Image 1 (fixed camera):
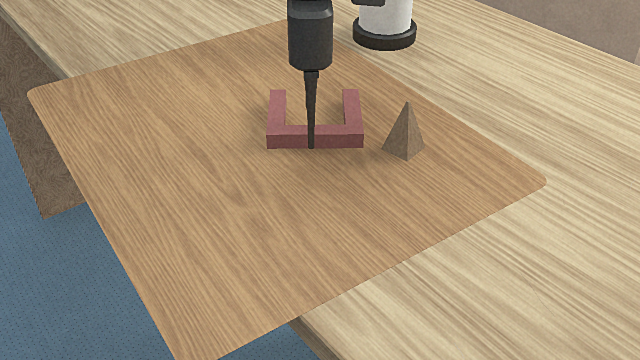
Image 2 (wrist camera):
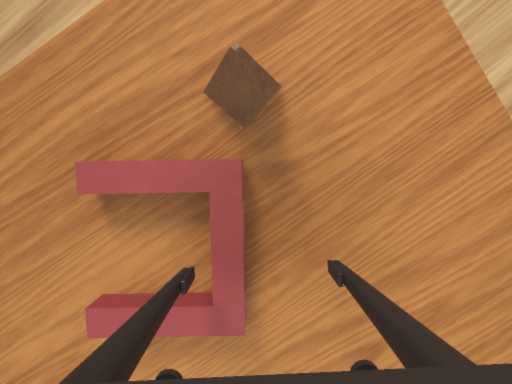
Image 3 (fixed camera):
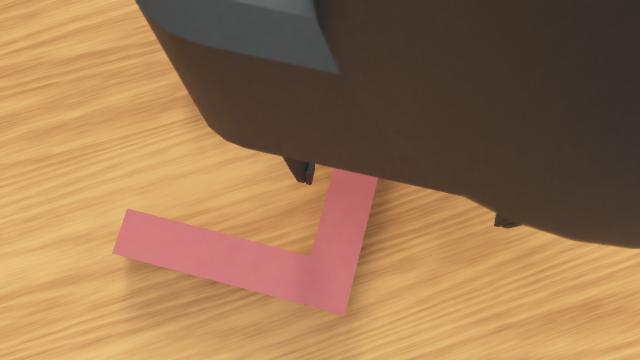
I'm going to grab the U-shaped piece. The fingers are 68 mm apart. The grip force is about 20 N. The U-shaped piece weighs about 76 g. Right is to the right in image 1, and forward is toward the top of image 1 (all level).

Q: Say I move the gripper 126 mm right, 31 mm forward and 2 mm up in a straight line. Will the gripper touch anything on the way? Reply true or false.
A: false
